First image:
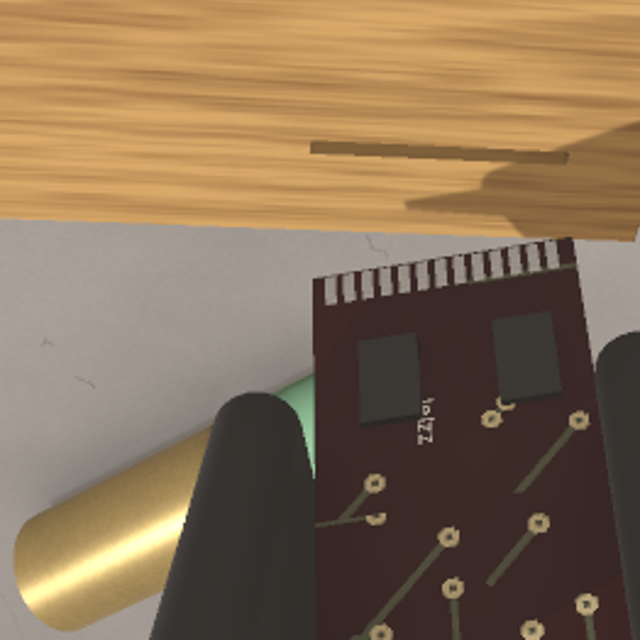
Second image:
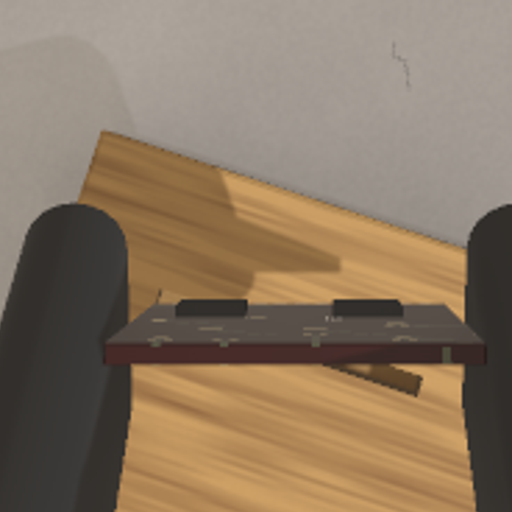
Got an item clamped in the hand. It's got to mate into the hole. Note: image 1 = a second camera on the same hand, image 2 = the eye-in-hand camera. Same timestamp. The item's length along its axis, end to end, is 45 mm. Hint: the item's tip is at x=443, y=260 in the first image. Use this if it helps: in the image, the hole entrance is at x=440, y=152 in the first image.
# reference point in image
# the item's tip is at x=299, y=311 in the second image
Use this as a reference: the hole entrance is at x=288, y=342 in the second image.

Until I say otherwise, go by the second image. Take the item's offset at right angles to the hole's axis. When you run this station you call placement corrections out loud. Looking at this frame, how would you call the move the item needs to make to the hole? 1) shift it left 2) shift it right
1
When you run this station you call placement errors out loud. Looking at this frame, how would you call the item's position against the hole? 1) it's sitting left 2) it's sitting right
2
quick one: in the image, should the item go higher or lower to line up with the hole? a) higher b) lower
b
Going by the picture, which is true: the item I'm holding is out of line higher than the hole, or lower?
higher
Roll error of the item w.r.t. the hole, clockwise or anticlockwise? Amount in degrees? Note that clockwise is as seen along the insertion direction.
18° anticlockwise
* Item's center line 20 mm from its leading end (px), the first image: x=456, y=420
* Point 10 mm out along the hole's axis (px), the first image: x=447, y=222
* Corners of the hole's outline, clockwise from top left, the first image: x=311, y=140, x=569, y=152, x=566, y=165, x=309, y=153
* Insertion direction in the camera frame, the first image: [-0.08, -0.70, 0.71]
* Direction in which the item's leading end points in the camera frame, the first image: [-0.08, -0.70, 0.71]
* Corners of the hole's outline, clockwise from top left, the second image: x=160, y=288, x=423, y=376, x=417, y=397, x=153, y=309
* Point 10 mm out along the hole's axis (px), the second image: x=286, y=351
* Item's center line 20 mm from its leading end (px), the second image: x=297, y=327
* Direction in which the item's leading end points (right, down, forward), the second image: [0.00, 0.18, 0.98]
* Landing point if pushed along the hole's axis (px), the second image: x=299, y=303
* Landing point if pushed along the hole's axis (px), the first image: x=436, y=177
